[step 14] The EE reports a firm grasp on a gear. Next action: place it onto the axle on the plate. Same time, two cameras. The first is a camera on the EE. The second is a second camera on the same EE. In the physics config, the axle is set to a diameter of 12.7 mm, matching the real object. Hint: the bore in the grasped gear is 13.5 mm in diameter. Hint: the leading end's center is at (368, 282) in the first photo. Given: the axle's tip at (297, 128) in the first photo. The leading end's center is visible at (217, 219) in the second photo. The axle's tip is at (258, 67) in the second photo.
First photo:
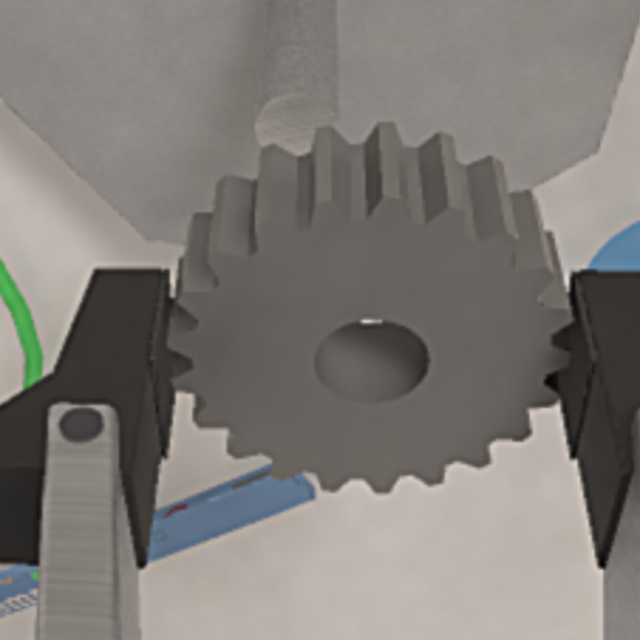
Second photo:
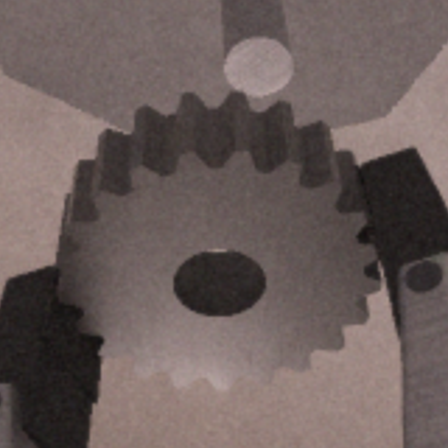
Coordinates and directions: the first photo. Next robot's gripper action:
Shift the gear 10 mm left and 1 mm to the far side. Then guide it straight on.
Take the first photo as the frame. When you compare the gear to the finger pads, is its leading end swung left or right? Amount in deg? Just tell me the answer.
0.1 deg left
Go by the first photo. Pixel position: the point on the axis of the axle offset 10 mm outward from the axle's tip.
(295, 166)
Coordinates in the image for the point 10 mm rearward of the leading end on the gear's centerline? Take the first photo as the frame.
(370, 336)
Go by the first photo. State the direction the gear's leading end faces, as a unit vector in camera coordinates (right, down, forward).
[0.01, -0.62, 0.78]
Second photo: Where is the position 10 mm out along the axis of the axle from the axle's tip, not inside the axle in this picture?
(262, 96)
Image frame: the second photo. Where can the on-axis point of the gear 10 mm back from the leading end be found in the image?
(218, 263)
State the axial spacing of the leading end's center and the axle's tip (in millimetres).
37
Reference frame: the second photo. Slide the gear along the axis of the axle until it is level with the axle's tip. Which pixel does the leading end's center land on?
(212, 90)
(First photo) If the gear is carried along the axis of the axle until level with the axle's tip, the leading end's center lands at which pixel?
(361, 121)
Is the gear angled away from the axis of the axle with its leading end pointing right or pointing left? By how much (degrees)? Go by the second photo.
0.1 deg right
